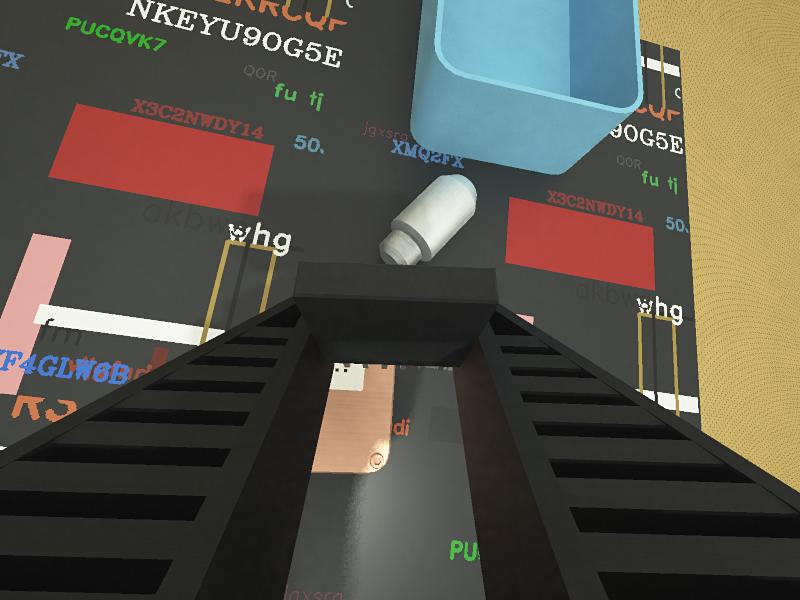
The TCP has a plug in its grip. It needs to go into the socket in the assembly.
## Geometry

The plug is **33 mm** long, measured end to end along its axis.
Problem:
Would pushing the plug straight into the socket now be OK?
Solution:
No. Swing the plug's back end 8.0 degrees right and 15.1 degrees down in the image, pivoting on its tip. Shift the plug 16 mm left and 1 mm up in the image. Then push it straight in.
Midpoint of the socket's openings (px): (324, 369)
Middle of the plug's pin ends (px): (393, 366)
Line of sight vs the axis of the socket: 2.1 degrees
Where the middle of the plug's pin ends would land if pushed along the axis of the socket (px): (362, 370)
